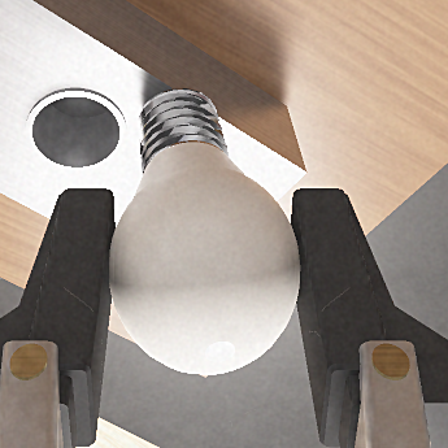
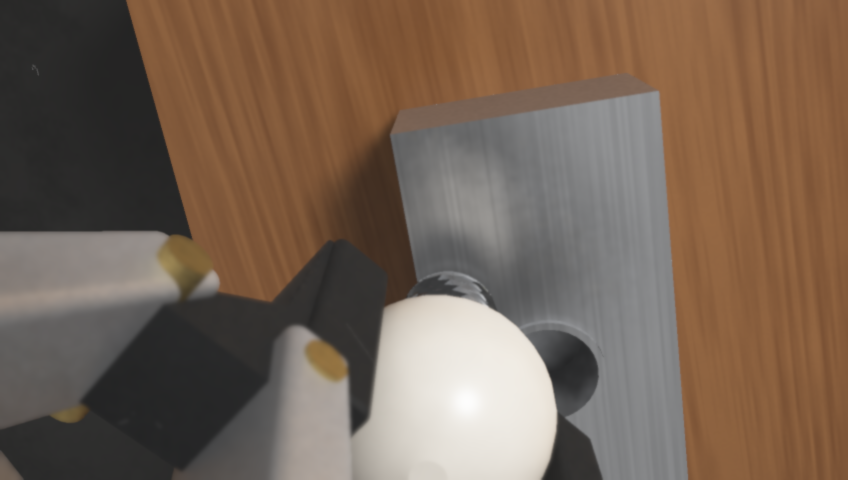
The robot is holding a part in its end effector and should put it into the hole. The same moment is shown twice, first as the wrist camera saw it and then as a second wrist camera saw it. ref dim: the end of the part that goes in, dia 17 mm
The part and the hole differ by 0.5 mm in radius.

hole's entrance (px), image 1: [76, 132]
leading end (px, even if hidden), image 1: [177, 119]
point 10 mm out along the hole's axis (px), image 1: [71, 166]
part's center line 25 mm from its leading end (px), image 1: [194, 212]
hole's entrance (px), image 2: [547, 376]
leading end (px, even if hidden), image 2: [449, 315]
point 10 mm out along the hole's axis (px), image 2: [554, 405]
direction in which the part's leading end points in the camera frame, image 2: [0.08, -0.26, 0.96]
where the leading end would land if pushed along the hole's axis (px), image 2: [449, 314]
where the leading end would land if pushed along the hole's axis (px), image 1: [177, 117]
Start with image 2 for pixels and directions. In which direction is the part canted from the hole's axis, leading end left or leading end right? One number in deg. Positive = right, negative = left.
2
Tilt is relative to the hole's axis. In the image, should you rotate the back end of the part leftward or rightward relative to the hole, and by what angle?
Rightward, 2°
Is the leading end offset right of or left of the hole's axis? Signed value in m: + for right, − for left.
-0.0157
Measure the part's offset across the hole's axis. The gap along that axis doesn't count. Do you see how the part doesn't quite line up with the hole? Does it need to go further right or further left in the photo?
It needs to go further right.
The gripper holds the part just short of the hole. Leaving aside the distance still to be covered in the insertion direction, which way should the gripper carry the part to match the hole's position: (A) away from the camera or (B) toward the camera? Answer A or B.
A
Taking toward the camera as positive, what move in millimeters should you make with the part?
-14.0 mm
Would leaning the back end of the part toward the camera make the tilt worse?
Yes
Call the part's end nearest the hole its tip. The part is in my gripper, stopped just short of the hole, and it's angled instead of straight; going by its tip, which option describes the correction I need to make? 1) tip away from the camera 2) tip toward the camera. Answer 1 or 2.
2
